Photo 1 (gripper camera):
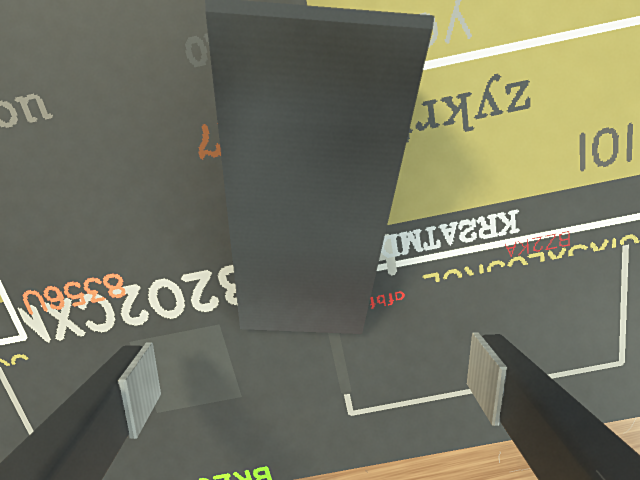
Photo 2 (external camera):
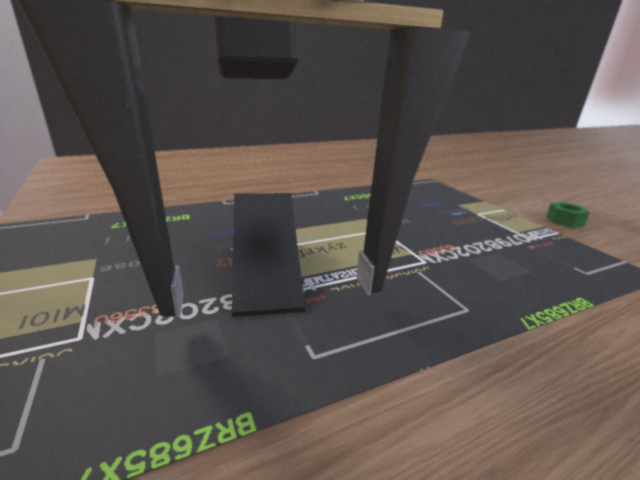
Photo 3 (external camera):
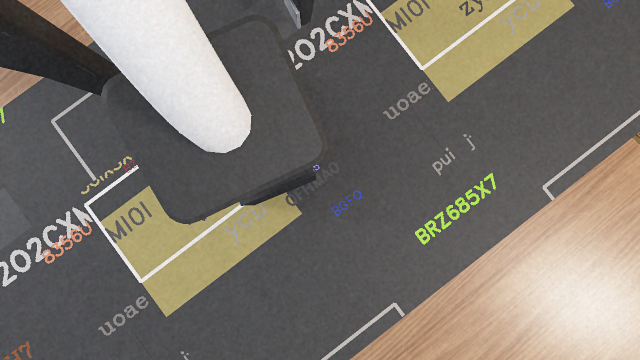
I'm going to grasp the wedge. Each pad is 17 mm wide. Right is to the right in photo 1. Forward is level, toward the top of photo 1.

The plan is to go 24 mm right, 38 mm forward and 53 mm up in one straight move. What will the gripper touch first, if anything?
Nothing
